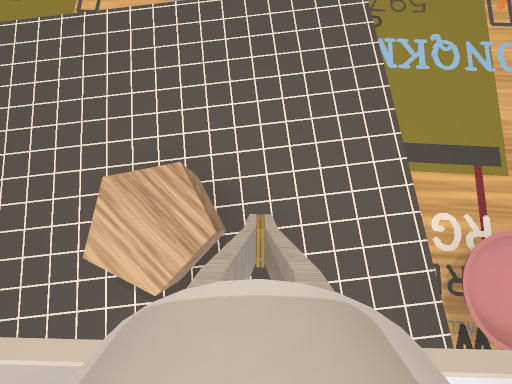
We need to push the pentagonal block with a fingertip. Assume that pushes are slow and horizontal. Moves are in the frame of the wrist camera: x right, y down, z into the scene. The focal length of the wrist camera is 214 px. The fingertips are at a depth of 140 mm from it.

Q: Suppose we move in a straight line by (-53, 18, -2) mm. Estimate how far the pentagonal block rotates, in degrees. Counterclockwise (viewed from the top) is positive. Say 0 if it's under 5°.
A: -27

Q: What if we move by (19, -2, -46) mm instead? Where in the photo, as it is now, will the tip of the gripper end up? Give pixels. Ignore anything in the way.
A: (306, 244)
